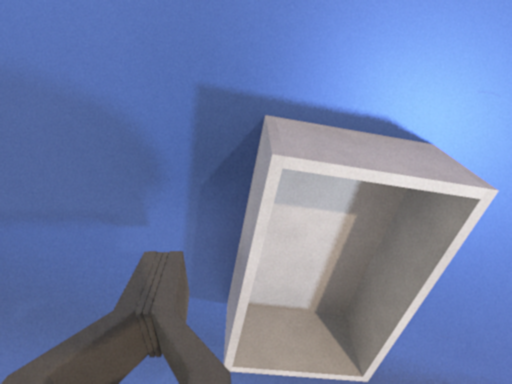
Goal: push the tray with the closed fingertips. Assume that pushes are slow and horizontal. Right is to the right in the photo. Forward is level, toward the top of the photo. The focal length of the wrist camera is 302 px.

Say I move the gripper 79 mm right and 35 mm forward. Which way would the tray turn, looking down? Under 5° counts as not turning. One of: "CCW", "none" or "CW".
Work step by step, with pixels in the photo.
The push goes from (167, 273) to (383, 196).
In the photo, it goes mostly right.
The center of mass is at (320, 256). Projected to the push's height, it's at (330, 290).
The push's line passes above the center of mass.
Pushing right, above the center of mass, turns it clockwise.
Answer: CW
